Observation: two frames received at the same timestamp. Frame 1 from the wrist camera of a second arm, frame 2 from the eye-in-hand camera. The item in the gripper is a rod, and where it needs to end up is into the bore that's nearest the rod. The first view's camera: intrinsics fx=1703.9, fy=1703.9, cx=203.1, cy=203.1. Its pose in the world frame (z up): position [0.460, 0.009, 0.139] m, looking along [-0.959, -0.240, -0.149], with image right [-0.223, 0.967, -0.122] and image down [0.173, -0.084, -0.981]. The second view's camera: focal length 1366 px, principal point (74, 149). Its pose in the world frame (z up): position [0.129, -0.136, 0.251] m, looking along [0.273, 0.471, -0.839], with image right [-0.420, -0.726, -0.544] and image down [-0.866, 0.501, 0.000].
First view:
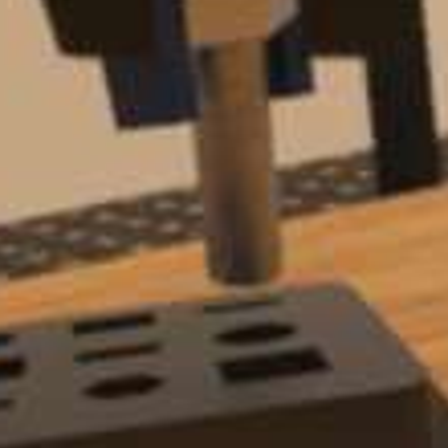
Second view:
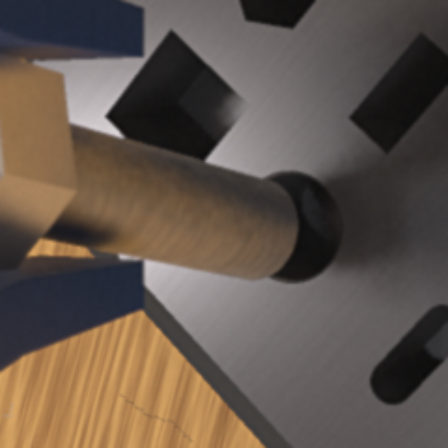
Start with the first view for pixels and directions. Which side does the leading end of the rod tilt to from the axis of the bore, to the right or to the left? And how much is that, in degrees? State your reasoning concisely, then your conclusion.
Leading end at (245, 269)
30 mm back along its center line: (231, 118)
If it were straight, that would be at (226, 108)
The difference has a component of 3.5 px to the right
At about 5.6 px/mm, that's 3.5 / 5.6 = 0.6 mm
Its tail end leans asin(0.6 / 30) = 1° that way, so its leading end points to the left
So: Left, 1 deg
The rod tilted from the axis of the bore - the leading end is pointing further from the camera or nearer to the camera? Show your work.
If it were straight, the rod would be seen about 79° from end-on
It's seen about 63° from end-on
Its tail end leans 79 - 63 = 16° nearer to the camera, so its leading end points further from the camera
So: Further
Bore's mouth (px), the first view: (255, 333)
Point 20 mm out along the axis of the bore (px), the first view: (242, 227)
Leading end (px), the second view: (255, 229)
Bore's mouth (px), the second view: (289, 226)
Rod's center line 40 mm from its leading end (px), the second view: (49, 179)
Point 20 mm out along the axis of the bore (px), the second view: (227, 234)
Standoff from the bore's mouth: 12.1 mm
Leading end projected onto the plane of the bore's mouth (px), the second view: (291, 225)
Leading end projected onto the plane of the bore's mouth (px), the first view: (253, 333)
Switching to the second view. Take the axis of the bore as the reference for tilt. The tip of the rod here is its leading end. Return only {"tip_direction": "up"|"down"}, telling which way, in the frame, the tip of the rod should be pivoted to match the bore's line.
{"tip_direction": "up"}
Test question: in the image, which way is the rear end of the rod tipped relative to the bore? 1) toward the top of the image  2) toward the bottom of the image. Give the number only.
1
